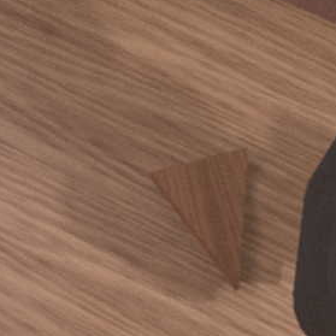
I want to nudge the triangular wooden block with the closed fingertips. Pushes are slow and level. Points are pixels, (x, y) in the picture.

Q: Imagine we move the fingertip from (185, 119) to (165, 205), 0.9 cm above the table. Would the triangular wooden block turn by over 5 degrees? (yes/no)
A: yes

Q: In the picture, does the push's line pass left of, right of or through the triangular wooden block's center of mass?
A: Left of it

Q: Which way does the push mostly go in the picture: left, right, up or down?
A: down
